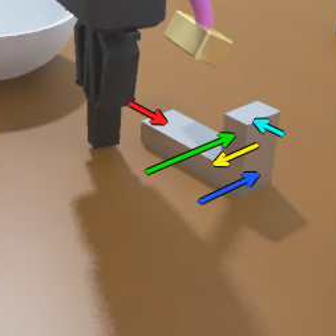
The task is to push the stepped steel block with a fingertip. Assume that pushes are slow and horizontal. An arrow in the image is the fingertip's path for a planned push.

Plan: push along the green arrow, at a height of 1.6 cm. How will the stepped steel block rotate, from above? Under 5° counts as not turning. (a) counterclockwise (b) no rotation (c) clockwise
c
